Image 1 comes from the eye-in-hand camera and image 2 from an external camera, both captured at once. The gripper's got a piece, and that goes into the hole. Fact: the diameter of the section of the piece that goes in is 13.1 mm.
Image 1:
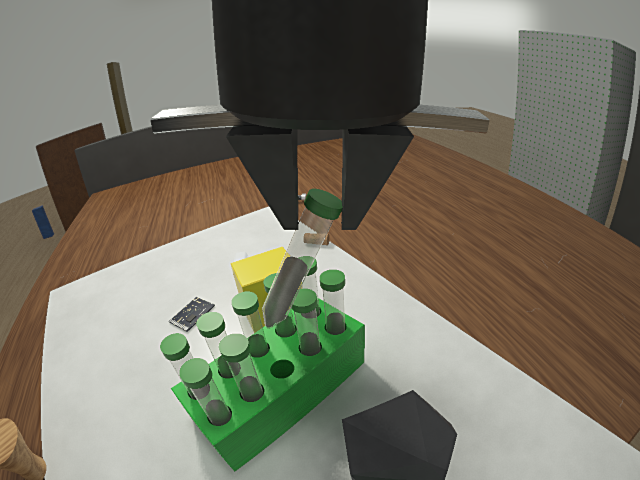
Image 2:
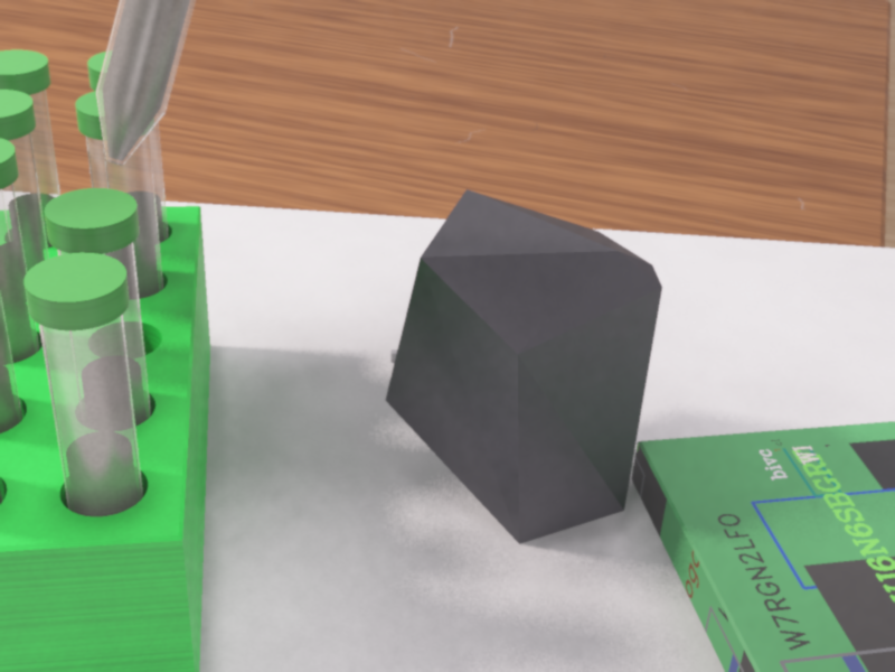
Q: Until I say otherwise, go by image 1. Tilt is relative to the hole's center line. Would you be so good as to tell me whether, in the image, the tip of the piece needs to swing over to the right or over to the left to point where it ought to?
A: It needs to swing 26° over to the right.
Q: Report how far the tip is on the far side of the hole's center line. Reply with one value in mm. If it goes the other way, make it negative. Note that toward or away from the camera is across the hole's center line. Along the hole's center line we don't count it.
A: -3.6
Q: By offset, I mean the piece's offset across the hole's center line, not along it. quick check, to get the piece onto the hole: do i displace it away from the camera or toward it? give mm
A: away from the camera, 3.6 mm
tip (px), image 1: (268,326)
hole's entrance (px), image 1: (282,368)
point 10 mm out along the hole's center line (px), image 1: (279,358)
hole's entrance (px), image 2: (125,340)
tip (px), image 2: (114,162)
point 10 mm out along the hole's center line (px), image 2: (120,299)
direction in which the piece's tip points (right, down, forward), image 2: [-0.30, 0.94, 0.16]
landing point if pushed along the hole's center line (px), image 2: (135,348)
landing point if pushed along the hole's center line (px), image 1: (280,373)
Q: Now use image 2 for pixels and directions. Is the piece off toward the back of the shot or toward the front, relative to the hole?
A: Toward the front
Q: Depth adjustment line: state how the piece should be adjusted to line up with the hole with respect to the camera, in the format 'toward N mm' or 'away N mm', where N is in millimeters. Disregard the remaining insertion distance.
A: away 3.7 mm
